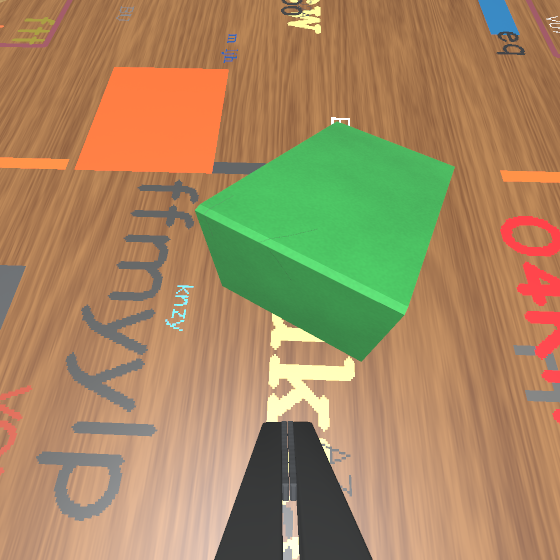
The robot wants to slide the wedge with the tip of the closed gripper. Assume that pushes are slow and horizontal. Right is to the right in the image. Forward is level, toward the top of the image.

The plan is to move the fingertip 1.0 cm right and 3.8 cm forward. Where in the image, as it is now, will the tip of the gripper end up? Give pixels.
(321, 288)

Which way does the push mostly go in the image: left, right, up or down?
up

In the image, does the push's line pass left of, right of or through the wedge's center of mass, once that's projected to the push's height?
Through it

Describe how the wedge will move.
It slides along with almost no turn.
